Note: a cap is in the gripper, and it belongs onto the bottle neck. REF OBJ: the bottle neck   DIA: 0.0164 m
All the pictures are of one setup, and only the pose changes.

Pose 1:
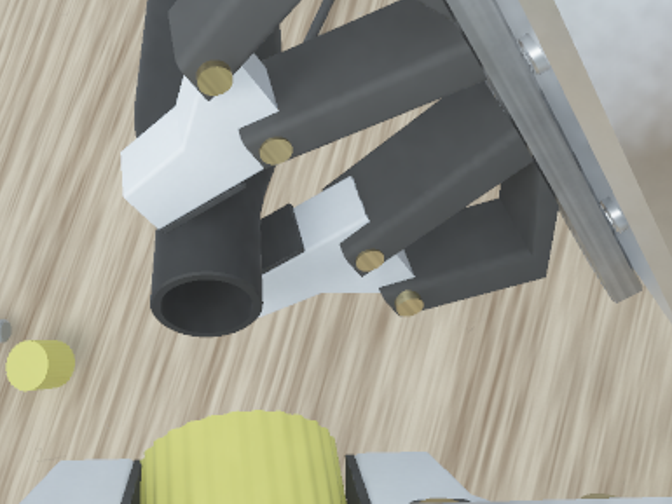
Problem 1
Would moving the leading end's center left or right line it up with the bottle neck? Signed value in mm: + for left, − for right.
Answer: +4.3

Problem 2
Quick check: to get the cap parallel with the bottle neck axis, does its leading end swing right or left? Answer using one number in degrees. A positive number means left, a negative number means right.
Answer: -4.8

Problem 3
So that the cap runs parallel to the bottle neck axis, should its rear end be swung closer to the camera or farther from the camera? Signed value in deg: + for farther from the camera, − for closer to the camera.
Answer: +0.4

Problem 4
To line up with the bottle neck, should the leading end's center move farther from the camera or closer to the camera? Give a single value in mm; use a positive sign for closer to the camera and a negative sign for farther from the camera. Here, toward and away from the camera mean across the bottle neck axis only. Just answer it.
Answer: -6.0
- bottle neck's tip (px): (206, 307)

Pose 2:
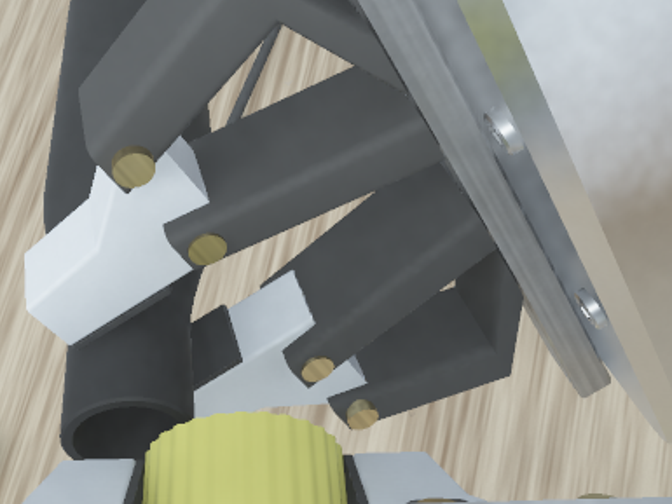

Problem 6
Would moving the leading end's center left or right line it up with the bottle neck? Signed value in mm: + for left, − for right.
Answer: +13.7

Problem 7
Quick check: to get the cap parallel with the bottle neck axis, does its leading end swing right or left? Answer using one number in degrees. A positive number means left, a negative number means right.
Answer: +4.5

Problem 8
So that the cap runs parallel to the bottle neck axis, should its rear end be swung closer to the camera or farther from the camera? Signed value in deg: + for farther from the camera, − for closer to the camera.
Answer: -4.8

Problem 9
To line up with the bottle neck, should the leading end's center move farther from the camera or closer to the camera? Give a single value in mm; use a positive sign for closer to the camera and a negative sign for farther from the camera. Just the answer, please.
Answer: -1.3
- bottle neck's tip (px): (128, 438)
